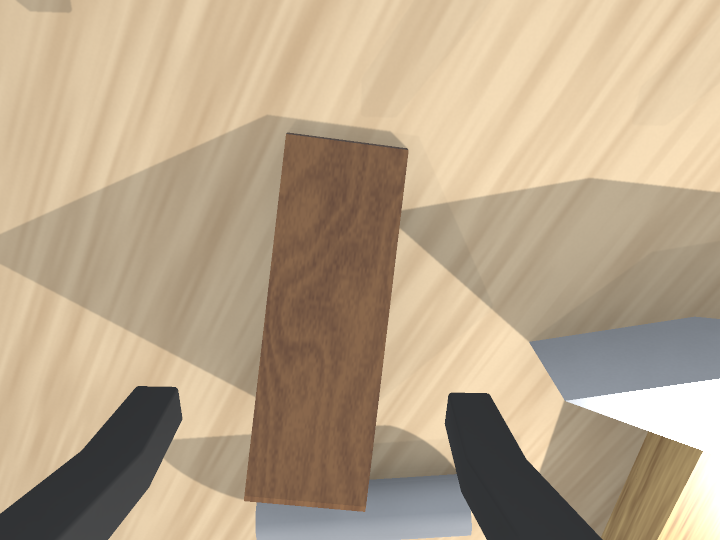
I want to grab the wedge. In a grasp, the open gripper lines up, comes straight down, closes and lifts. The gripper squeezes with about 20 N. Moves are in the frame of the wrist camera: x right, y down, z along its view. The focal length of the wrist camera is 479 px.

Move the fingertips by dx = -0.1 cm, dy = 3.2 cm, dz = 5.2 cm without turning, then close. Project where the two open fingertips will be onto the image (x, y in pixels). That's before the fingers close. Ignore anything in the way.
(238, 456) and (415, 459)

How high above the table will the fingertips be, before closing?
1.7 cm

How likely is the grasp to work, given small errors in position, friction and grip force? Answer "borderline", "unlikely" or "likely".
unlikely

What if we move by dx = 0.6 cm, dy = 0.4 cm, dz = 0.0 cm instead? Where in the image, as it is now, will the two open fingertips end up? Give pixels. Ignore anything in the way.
(208, 423) and (474, 428)

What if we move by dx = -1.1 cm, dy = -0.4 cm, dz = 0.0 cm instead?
(131, 385) and (397, 390)

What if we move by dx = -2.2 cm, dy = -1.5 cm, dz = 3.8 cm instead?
(153, 317) and (348, 321)
